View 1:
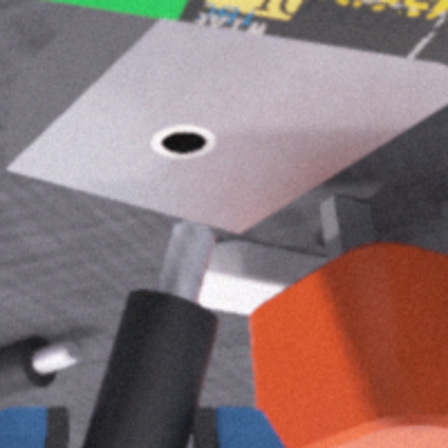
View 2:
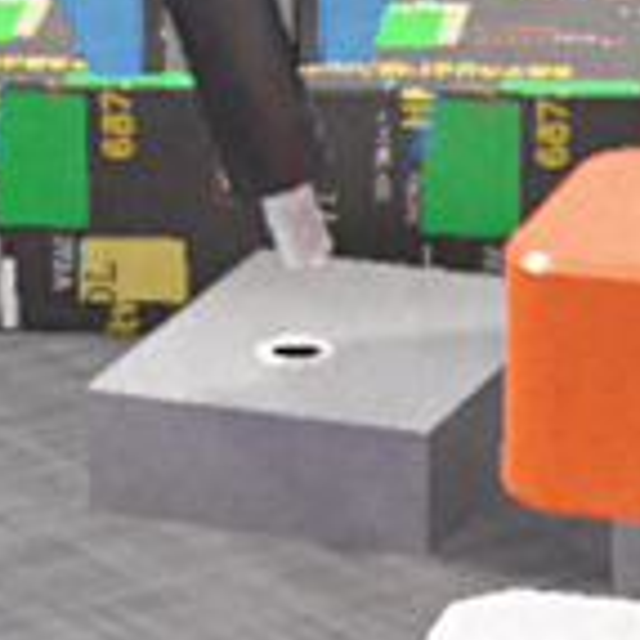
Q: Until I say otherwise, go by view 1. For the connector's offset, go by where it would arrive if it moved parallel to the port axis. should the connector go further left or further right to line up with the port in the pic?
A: further left
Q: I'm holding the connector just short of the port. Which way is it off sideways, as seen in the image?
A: Right.
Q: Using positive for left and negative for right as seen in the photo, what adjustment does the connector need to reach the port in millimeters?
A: +1.1 mm
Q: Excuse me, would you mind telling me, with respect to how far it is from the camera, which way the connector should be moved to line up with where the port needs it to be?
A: Nearer the camera
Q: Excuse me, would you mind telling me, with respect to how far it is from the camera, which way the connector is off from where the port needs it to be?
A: Too far from the camera
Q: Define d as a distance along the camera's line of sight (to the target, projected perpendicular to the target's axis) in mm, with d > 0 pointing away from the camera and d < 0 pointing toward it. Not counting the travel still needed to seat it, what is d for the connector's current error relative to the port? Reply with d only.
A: 2.3
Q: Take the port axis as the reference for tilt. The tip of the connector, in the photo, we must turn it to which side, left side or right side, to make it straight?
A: left
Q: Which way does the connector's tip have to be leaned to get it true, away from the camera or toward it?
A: Away
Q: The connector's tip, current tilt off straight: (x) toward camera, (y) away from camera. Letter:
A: x
